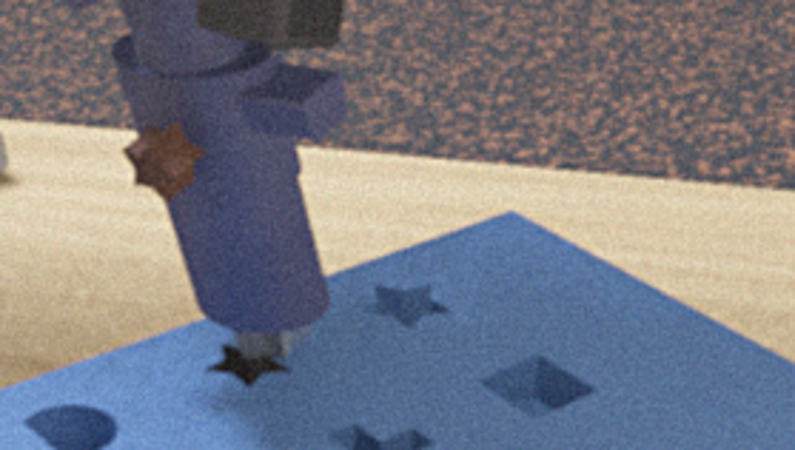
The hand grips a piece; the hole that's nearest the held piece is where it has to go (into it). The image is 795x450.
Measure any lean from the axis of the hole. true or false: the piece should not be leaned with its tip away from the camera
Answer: true
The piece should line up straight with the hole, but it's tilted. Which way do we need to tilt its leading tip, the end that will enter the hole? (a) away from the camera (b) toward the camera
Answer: b
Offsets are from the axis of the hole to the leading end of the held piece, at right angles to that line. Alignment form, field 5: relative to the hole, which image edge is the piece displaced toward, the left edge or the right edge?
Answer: Right edge
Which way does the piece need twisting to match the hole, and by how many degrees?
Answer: Clockwise, 17°
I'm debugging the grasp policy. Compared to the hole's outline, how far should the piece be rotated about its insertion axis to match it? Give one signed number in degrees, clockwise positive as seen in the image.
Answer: 17°
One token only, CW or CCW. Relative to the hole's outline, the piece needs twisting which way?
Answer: CW
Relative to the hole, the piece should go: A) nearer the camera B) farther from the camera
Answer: A
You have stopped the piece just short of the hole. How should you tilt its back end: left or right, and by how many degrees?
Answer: Right, 13°
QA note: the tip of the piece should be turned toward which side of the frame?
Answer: Left
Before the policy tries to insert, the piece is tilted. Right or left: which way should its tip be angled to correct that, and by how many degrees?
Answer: Left, 13 degrees
